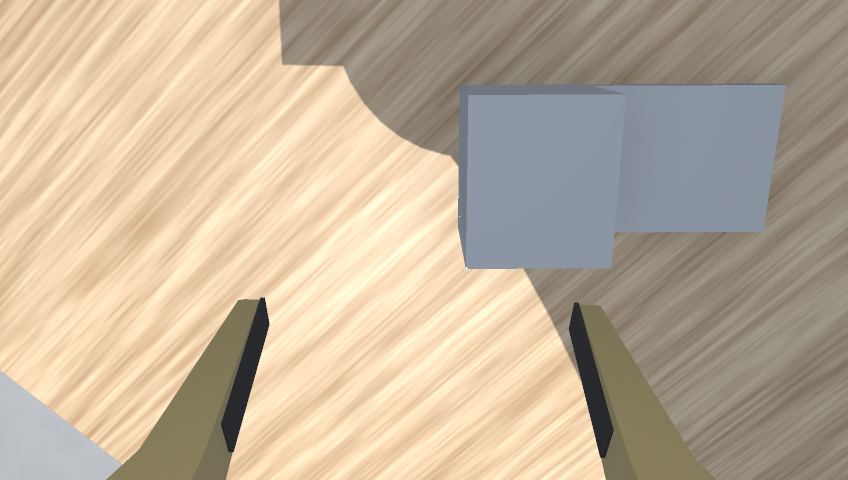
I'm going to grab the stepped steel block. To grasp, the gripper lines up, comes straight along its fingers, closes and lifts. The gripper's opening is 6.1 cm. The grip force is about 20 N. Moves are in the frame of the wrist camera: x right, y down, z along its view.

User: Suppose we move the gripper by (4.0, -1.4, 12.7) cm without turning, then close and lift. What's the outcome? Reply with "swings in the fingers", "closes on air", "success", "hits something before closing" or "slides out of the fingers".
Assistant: slides out of the fingers
